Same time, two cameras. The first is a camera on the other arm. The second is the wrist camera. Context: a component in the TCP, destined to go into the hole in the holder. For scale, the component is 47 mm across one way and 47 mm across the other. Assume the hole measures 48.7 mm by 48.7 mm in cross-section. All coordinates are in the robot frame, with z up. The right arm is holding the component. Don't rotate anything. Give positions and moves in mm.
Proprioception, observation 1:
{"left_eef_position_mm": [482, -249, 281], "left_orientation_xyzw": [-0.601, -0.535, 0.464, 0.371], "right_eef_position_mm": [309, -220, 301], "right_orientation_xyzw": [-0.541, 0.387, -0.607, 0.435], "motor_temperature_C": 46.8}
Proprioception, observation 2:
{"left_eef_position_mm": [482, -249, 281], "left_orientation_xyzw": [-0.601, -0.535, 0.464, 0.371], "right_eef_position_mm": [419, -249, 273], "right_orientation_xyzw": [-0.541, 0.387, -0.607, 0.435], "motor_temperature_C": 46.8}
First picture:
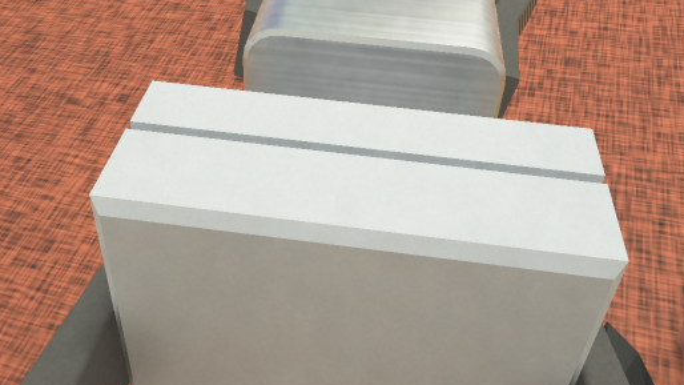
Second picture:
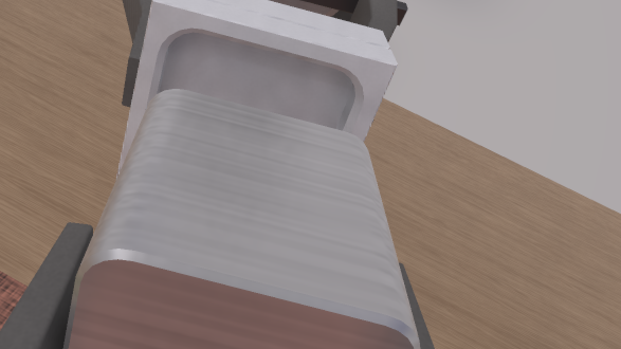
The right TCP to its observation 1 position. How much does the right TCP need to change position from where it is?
[-110, 29, 28]

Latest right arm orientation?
[-0.541, 0.387, -0.607, 0.435]

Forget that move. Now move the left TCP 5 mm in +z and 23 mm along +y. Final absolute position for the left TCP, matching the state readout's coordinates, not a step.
[482, -226, 286]
